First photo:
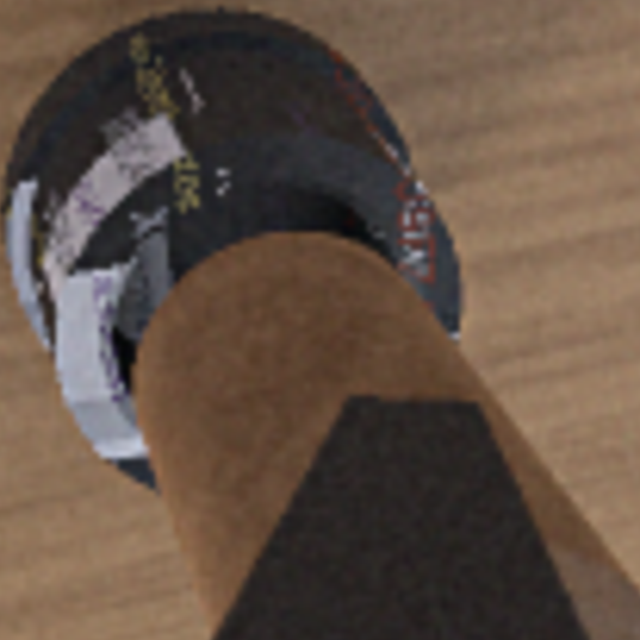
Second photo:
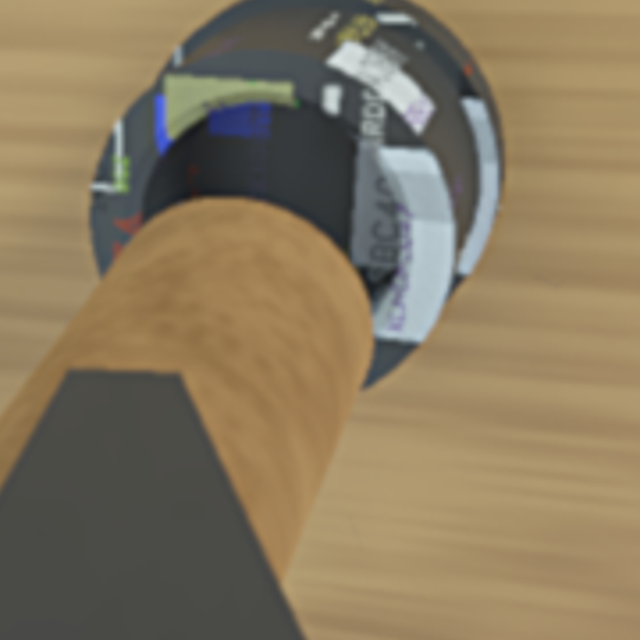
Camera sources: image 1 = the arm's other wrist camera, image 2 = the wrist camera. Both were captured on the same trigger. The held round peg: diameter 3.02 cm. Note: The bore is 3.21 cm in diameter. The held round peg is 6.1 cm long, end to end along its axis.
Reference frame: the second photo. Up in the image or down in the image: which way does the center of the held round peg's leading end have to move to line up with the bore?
up
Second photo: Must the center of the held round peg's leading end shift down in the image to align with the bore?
no
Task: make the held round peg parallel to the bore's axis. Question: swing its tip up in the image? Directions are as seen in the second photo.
no
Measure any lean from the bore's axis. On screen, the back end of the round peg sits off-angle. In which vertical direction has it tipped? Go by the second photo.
Down
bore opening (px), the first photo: (265, 333)
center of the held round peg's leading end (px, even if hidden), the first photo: (282, 371)
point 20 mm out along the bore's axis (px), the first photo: (313, 433)
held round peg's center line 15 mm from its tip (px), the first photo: (319, 441)
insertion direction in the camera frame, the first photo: [-0.29, -0.58, 0.76]
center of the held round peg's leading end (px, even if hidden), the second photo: (242, 316)
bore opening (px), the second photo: (264, 240)
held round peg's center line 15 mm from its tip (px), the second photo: (204, 384)
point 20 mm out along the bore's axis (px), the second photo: (216, 303)
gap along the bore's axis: 14.0 mm
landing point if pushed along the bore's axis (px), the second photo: (274, 271)
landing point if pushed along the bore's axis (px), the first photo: (250, 303)
